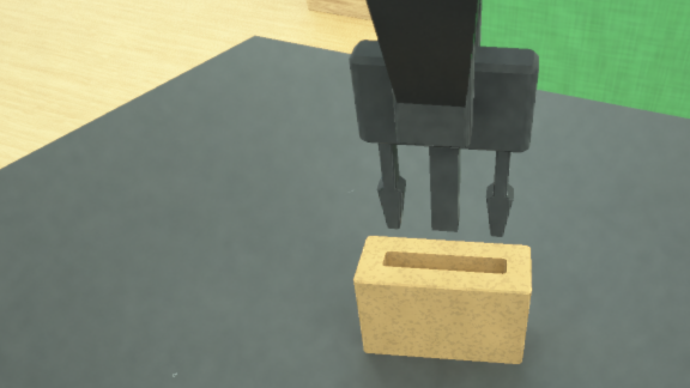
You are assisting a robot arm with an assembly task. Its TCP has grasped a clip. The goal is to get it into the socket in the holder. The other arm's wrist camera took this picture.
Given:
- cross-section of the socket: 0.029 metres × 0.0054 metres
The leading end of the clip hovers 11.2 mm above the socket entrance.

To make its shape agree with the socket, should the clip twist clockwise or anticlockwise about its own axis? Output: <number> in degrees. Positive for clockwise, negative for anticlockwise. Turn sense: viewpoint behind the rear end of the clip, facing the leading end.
-1
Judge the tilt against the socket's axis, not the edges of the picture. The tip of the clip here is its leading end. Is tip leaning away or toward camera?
away
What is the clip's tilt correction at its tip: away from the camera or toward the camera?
The tip needs 5° toward the camera.
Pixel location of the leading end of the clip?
[445, 225]
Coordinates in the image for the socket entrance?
[445, 262]
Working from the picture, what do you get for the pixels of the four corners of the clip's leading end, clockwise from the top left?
[390, 213], [504, 221], [503, 237], [386, 228]
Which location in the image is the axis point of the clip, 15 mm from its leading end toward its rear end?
[445, 171]
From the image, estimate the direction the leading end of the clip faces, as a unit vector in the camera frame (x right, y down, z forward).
[-0.01, 0.70, 0.72]
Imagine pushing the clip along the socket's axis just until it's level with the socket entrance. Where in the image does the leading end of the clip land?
[445, 262]
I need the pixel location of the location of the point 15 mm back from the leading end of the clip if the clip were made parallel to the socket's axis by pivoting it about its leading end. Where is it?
[445, 167]
